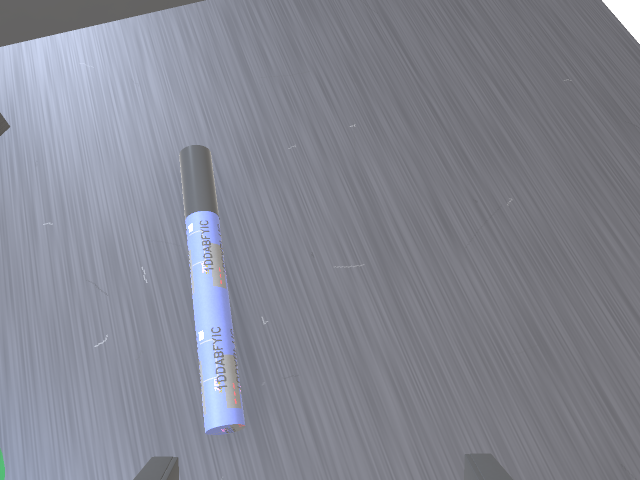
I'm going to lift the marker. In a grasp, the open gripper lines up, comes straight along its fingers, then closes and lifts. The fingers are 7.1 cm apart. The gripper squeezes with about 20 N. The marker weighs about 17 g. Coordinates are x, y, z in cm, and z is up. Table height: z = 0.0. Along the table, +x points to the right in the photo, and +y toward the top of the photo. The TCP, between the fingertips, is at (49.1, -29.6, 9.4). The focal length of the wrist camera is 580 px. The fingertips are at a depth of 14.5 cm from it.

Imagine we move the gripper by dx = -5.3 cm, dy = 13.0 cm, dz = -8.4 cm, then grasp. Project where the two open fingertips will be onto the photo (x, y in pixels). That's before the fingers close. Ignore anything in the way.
(139, 210) and (285, 208)

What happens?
It's held firmly, and lifts cleanly.

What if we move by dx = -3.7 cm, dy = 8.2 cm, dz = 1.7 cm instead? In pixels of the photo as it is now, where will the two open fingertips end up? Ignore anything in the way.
(72, 168) and (315, 166)

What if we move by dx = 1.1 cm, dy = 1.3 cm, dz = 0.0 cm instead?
(228, 421) and (501, 418)

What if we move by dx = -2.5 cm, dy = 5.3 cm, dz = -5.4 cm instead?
(160, 341) and (349, 339)
